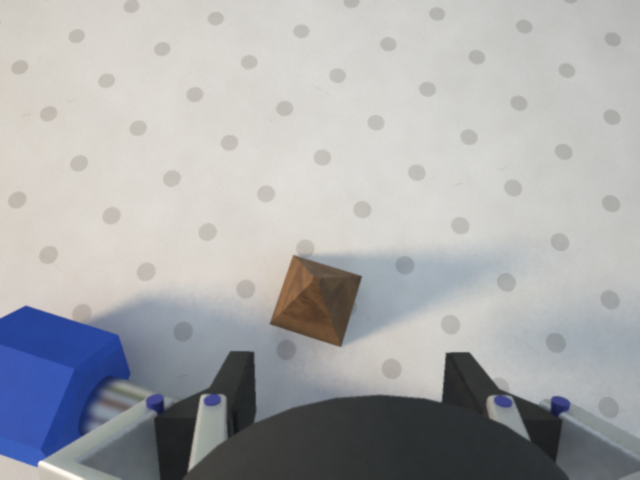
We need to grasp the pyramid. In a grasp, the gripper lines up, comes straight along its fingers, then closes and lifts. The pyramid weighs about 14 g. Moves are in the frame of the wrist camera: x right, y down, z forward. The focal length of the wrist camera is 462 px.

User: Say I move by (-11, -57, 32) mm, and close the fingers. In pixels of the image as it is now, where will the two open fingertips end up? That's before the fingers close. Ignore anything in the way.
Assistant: (238, 215) and (393, 216)

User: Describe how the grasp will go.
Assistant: The fingers miss it, and close on air.
